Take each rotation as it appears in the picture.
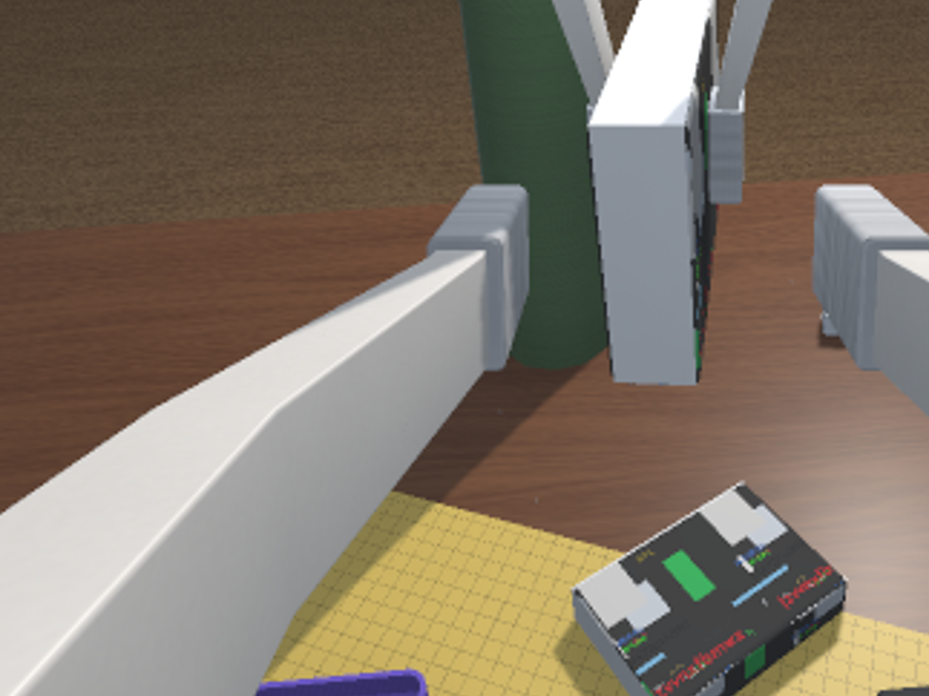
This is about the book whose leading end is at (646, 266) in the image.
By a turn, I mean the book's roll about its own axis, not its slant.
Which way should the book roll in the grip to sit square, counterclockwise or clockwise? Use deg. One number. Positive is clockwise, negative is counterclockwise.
+2
